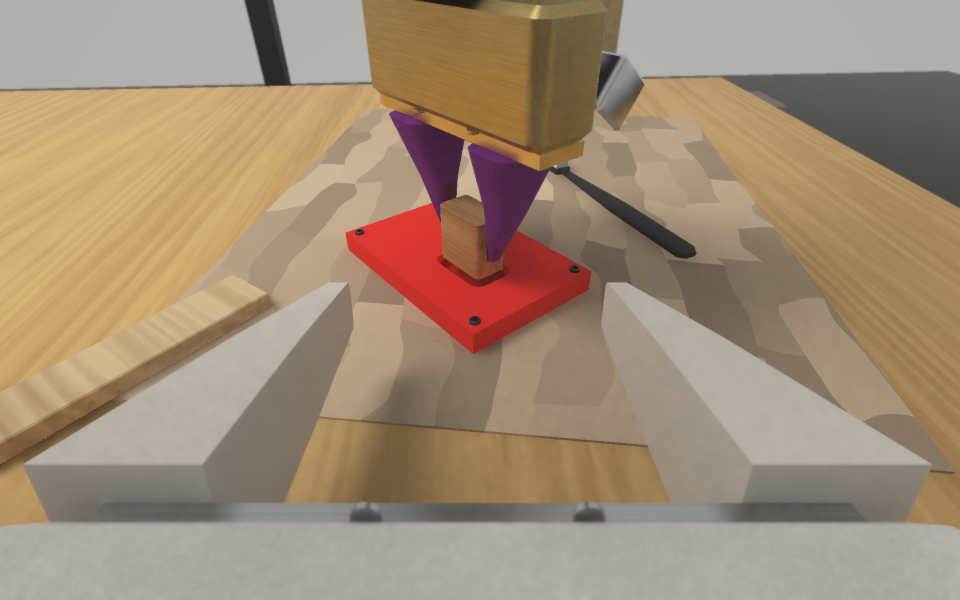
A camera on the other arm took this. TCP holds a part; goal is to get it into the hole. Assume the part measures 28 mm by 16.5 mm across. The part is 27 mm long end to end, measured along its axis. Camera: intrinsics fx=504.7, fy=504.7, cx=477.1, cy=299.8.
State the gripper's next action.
It's lined up and straight, so guide it straight in.
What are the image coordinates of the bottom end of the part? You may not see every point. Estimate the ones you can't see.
(472, 262)
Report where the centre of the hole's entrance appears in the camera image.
(472, 264)
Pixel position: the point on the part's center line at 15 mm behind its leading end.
(472, 234)
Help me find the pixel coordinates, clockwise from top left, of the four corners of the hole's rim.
(437, 258), (468, 246), (508, 271), (477, 286)
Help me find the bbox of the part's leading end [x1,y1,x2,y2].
[440, 244, 505, 281]
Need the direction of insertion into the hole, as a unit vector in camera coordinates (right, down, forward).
[0.01, 0.80, 0.60]
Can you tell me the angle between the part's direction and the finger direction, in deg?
0
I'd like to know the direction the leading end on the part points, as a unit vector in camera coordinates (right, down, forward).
[0.01, 0.80, 0.60]
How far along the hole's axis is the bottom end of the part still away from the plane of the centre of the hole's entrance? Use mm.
1.6 mm
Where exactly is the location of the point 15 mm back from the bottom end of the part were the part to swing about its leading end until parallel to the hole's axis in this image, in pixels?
(472, 234)
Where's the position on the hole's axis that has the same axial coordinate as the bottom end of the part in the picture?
(472, 262)
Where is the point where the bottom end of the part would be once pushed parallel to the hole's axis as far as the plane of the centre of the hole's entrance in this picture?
(472, 264)
